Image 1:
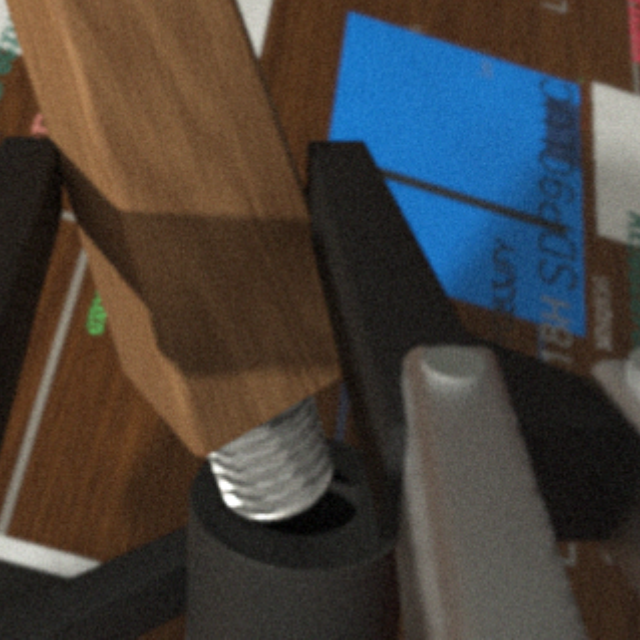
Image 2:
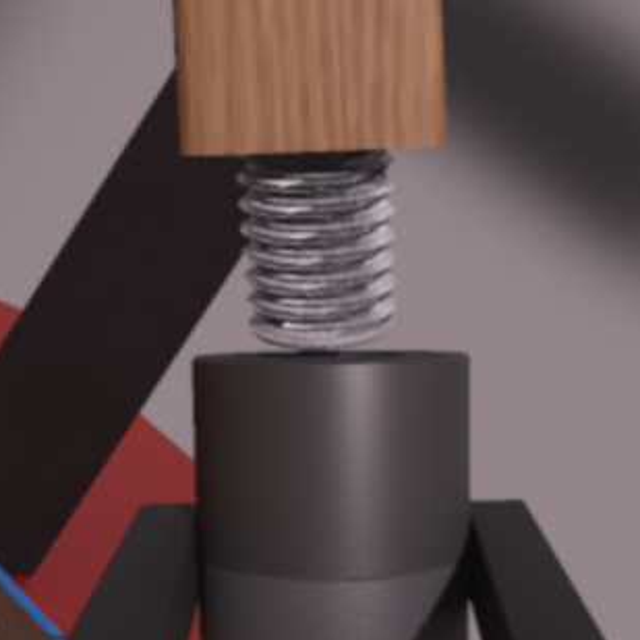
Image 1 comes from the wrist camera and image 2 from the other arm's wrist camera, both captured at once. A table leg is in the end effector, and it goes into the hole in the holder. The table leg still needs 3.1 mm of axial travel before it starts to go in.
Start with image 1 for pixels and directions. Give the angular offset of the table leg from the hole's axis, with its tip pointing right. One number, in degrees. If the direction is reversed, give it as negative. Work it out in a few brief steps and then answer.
Tip at (278, 479)
50 mm back along its center line: (173, 168)
If it were straight, that would be at (294, 133)
The difference has a component of 116.1 px left
At about 8.41 px/mm, that's 116.1 / 8.41 = 13.8 mm
Its tail end leans asin(13.8 / 50) = 16° that way, so its tip points right
So: +16
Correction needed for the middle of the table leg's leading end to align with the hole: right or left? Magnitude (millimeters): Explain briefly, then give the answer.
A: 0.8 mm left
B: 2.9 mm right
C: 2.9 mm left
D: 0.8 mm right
Tip at (278, 479), hole at (298, 496)
Gap along the axis ≈ 3.1 mm
Pushed straight in, it lands at (277, 498)
Its miss has a component of 21.4 px left
Scale that way ≈ 7.3 px/mm
Offset = 21.4 / 7.3 = 2.9 mm
So: B
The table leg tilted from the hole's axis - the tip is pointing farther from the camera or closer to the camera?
farther
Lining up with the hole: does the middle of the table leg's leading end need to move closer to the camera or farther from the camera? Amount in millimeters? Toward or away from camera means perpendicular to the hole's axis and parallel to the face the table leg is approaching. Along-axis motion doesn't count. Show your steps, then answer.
Image 1: tip at (278, 479), hole at (298, 496)
Image 2: tip at (322, 326), hole at (330, 354)
Let g be the gap along the axis, d the offset away from image 1's camera, and s the offset to the right in image 1
s ≈ -2.9 mm
In image 1 it looks 2.0 mm out along the axis: 0.8 g + 0.6 d + 0.01 s = 2.0
In image 2 it looks -0.9 mm across the axis (right is positive): -0.84 d + 0.54 s = -0.9
Solving: g = 3.1 mm, d = -0.8 mm
So: farther, 0.8 mm
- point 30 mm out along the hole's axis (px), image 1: (309, 302)
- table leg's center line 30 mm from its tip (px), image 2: (309, 25)
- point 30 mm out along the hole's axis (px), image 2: (327, 68)
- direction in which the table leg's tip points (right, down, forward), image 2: [0.04, 0.89, 0.45]
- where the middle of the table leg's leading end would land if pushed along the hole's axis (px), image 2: (322, 355)
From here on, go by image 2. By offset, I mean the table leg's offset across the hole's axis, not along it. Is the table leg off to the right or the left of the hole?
It's off to the left.
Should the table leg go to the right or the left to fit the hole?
It should go to the right.
